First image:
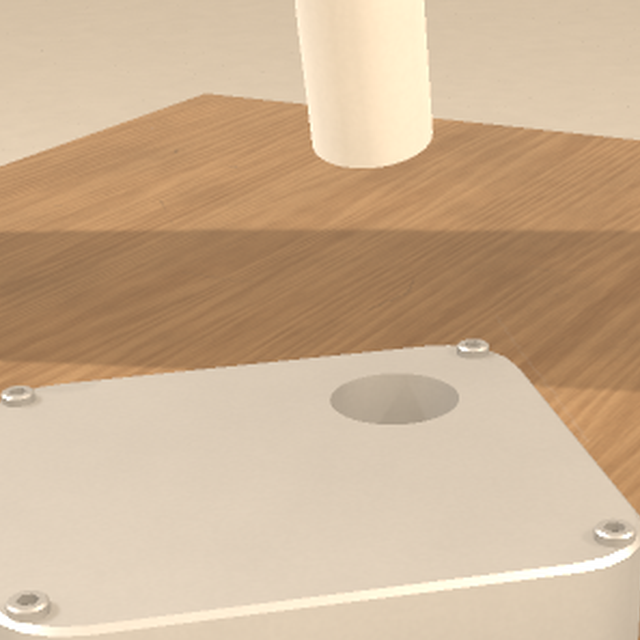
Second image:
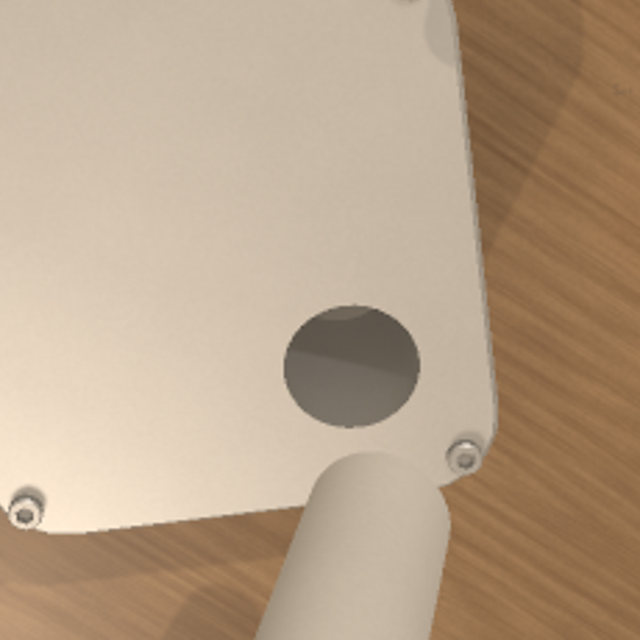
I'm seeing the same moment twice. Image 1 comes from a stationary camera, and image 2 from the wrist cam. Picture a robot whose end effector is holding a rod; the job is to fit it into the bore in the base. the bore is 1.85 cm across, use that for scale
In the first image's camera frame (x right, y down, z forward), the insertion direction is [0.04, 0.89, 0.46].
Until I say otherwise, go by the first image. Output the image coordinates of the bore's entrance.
[394, 398]
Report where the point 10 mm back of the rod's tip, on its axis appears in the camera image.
[365, 67]
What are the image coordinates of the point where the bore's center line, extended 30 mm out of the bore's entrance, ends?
[391, 192]
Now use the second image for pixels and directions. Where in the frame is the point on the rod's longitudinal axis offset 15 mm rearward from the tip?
[356, 594]
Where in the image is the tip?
[378, 518]
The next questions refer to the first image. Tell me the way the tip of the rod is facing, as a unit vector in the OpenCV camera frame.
[0.11, 0.74, 0.66]
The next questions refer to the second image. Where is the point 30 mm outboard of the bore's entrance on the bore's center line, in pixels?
[371, 498]
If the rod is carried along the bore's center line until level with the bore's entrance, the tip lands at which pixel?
[352, 351]
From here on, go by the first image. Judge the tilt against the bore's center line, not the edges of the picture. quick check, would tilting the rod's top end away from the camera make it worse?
no
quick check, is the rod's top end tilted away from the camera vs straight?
no
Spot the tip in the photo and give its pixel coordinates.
[372, 137]
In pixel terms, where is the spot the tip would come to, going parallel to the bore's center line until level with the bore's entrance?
[377, 398]
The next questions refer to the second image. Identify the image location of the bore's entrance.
[351, 367]
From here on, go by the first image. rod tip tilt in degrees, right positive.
3.8
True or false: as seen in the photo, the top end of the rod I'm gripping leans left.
True
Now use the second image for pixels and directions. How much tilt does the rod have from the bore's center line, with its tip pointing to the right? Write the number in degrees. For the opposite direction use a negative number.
12.8
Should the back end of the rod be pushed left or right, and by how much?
Right, 12.8°
